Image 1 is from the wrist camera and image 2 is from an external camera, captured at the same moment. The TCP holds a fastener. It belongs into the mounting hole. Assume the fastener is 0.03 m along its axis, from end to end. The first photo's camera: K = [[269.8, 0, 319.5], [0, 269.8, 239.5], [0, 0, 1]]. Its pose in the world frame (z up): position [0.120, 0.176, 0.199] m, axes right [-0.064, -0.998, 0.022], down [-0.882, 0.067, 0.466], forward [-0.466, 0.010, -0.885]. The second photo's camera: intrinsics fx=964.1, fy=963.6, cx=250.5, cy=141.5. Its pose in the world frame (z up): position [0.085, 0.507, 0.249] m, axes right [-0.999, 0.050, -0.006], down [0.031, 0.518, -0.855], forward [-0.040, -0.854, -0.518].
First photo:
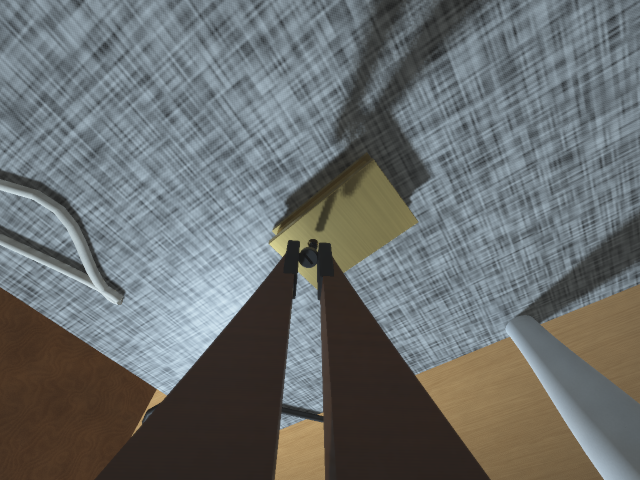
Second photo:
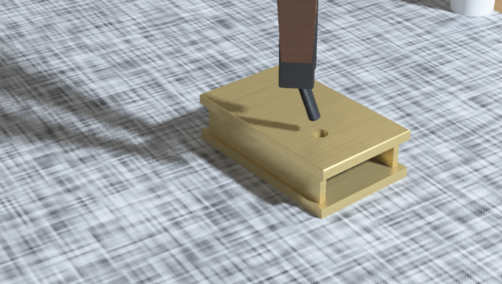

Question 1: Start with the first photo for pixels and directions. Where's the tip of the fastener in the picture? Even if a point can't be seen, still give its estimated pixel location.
[313, 245]
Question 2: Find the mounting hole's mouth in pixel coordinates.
[312, 243]
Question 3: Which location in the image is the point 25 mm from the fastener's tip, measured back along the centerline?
[309, 256]
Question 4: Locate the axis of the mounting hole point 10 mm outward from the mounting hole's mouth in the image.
[312, 251]
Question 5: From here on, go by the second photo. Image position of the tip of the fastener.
[314, 117]
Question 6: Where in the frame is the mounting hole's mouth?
[320, 133]
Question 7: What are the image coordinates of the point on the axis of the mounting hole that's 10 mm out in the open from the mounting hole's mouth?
[320, 111]
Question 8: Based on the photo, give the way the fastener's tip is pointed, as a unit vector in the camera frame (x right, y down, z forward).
[0.30, 0.77, 0.56]
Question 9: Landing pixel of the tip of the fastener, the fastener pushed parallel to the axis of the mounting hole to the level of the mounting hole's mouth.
[314, 132]
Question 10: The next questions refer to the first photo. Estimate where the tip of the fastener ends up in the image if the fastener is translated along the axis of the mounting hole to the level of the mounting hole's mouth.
[313, 240]
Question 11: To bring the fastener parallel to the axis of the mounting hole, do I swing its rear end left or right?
Right
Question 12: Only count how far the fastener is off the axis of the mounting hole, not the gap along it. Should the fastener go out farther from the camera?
Yes
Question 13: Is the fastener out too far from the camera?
No
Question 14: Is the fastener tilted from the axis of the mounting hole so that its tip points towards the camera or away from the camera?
Away
